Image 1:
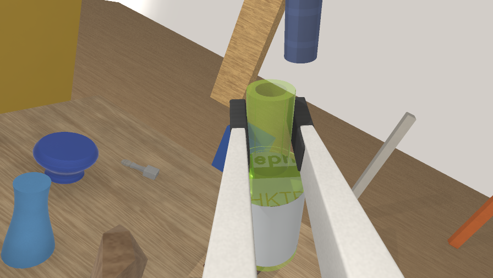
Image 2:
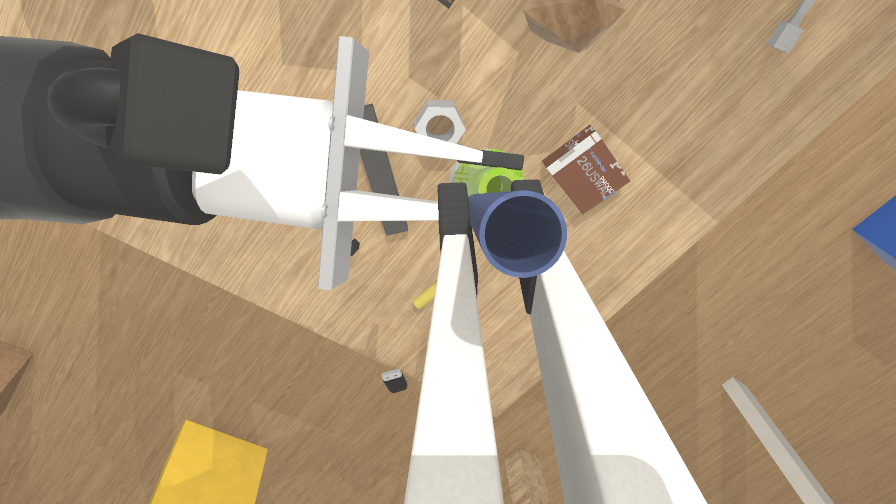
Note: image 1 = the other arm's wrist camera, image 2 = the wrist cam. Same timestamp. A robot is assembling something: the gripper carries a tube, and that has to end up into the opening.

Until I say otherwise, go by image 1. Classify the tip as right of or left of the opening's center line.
right

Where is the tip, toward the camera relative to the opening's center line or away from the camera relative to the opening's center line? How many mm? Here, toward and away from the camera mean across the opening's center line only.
toward, 8.0 mm

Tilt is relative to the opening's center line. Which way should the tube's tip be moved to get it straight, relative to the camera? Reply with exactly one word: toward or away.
toward

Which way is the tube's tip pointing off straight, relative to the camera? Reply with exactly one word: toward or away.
away

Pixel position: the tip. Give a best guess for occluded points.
(300, 56)

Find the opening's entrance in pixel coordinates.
(271, 89)

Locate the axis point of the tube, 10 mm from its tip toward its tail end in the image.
(302, 18)

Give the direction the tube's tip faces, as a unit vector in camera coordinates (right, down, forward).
[0.06, 0.77, 0.63]

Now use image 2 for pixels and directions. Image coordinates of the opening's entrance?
(500, 189)

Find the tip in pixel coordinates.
(476, 206)

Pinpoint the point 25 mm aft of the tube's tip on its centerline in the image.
(479, 208)

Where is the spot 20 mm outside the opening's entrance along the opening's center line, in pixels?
(508, 192)

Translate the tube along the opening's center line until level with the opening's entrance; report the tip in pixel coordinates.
(473, 203)

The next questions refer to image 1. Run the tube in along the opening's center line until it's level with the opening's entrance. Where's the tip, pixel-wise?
(295, 102)
